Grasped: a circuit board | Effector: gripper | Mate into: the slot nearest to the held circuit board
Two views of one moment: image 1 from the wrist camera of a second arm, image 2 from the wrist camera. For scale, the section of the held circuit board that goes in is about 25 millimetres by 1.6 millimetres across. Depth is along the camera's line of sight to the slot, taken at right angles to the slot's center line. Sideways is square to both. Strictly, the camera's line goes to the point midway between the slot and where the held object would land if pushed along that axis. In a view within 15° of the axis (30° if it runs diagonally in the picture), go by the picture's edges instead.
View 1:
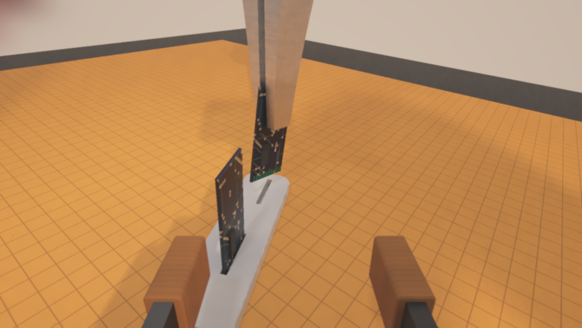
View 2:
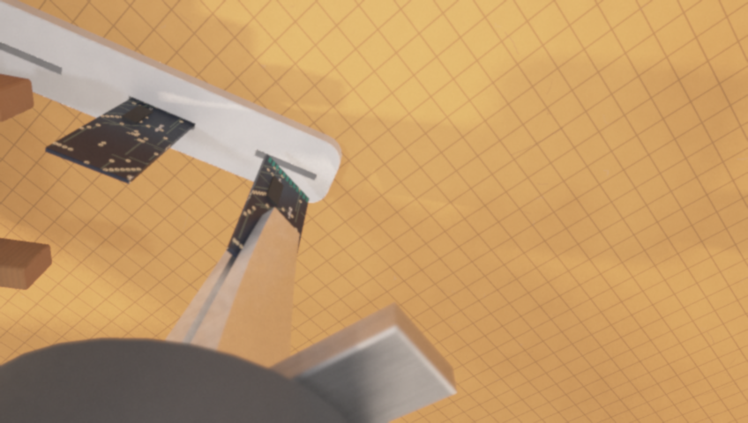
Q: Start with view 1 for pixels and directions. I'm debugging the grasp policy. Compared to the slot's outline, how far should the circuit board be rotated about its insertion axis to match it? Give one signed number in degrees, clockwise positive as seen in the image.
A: -31°
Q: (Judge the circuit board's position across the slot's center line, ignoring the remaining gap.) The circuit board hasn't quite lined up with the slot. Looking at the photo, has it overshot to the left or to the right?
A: It has overshot to the right.
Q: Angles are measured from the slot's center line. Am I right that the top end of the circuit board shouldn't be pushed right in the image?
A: Yes
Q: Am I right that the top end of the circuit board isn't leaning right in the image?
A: No
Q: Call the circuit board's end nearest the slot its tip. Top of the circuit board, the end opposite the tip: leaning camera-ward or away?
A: Away
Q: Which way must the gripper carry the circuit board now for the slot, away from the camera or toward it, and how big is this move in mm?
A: Toward the camera, 2.7 mm.
